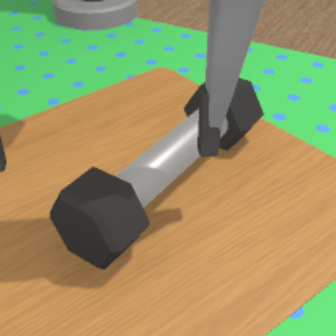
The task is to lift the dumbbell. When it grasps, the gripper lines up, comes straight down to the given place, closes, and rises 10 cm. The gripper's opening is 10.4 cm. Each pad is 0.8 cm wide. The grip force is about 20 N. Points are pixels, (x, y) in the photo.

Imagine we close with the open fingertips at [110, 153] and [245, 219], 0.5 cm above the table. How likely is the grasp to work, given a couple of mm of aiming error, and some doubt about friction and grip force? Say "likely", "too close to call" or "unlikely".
likely
